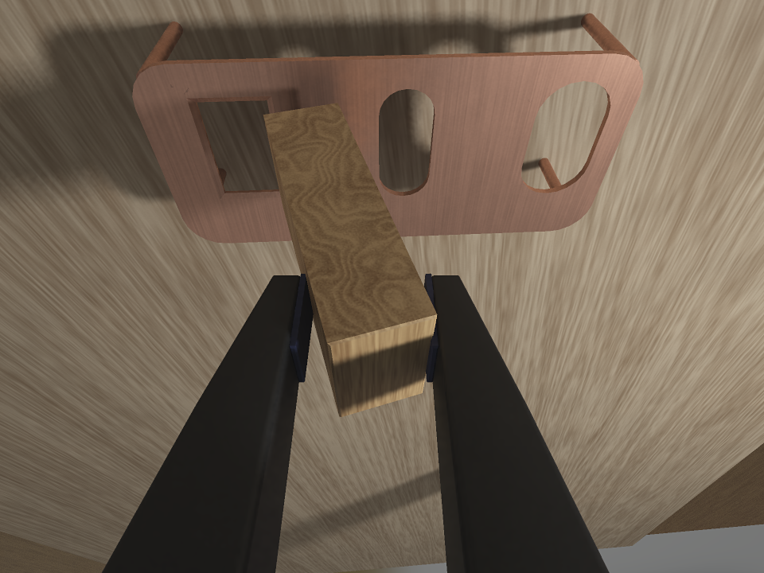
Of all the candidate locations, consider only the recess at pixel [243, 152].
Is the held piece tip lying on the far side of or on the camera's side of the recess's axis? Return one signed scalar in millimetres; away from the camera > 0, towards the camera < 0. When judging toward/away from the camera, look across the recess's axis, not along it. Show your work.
Tip at (307, 158), recess at (243, 152)
Gap along the axis ≈ 14.1 mm
Pushed straight in, it lands at (309, 135)
Its miss has a component of 33.0 px towards the camera
Scale that way ≈ 2.48 px/mm
Offset = 33.0 / 2.48 = 13.3 mm
Final answer: -13.3

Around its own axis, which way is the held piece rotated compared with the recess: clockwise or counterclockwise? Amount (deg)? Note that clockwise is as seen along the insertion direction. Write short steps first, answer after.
Across its tip, its midline runs from (275, 164) to (339, 152)
Matched to the recess, that would run from (275, 164) to (339, 152)
So it's rolled about 0°
Final answer: 0 degrees

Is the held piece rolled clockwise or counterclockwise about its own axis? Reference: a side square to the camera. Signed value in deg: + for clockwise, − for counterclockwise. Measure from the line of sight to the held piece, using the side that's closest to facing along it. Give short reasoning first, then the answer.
Across its tip, its midline runs from (275, 164) to (339, 152)
Square to the camera, that would run from (276, 168) to (338, 148)
So it's rolled about 9° clockwise
Final answer: 9

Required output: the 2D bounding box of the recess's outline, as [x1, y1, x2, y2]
[194, 102, 284, 195]

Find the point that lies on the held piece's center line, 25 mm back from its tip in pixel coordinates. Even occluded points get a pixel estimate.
(325, 208)

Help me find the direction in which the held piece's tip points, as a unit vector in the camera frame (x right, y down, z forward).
[-0.30, -0.76, 0.58]
